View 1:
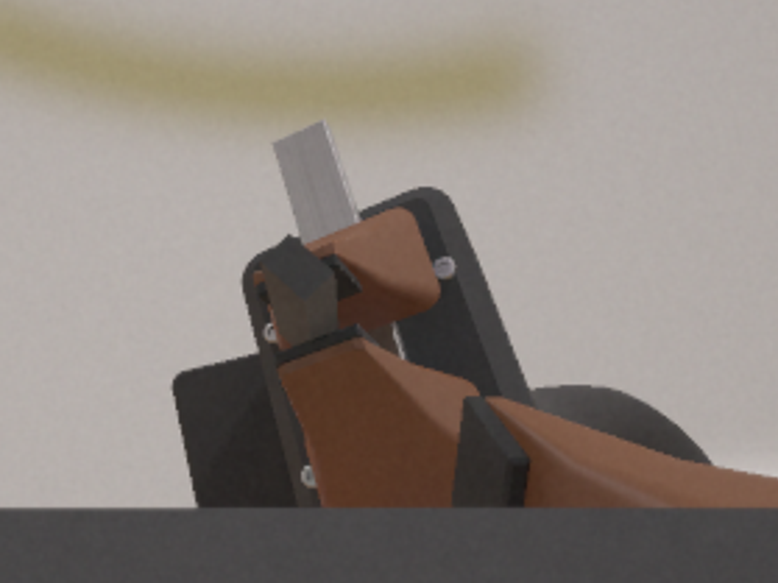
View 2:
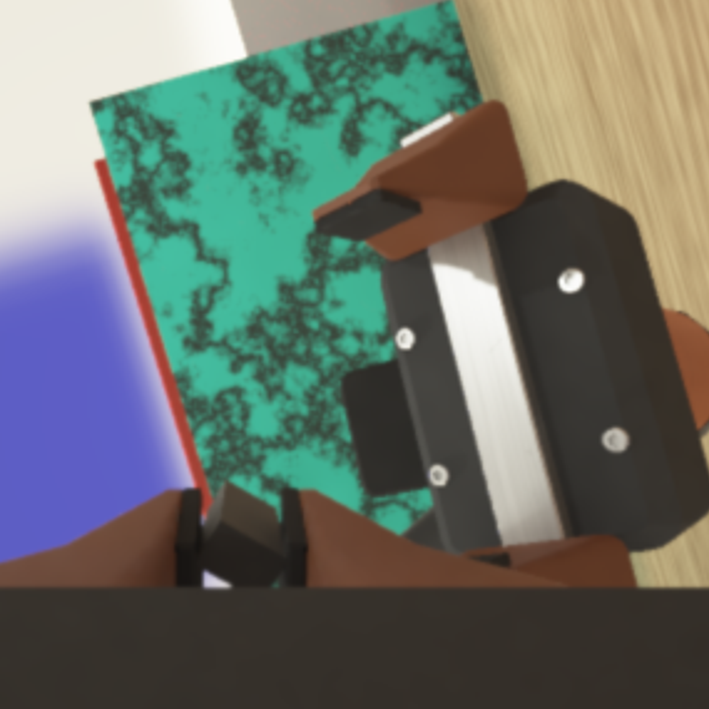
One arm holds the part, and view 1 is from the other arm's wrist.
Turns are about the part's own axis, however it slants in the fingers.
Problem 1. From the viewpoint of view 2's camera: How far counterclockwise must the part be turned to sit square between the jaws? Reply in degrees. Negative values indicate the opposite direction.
+30
